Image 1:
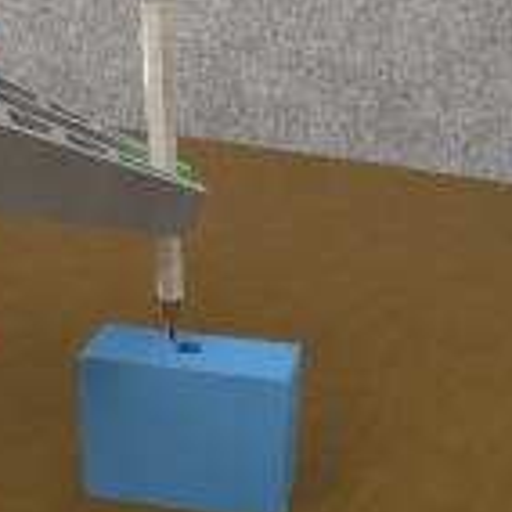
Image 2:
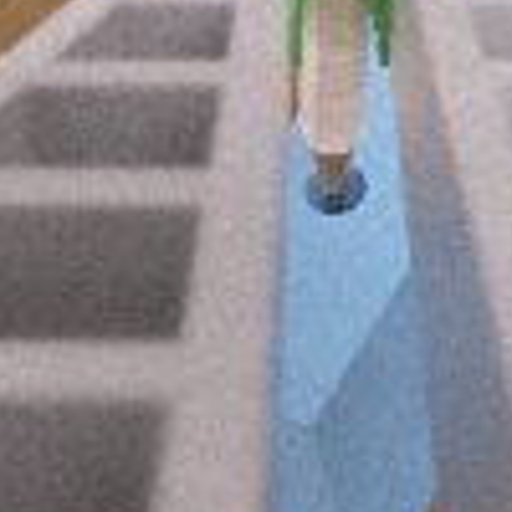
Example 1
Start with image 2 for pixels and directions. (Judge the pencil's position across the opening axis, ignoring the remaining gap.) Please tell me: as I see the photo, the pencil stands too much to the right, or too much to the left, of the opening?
Too much to the left
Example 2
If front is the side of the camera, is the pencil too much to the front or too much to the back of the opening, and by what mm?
Too much to the front, 4.2 mm.
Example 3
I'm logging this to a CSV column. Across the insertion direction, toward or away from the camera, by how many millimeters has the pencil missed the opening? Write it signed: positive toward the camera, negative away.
4.2
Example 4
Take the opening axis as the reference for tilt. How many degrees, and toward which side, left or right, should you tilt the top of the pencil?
8.3 degrees, left
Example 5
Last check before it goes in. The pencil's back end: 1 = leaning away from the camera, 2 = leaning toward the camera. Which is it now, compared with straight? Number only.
2
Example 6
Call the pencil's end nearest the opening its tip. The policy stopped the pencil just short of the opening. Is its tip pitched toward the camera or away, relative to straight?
Its tip is pitched away from the camera.
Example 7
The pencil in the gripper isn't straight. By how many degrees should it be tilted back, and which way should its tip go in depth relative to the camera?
7.9°, tip toward the camera
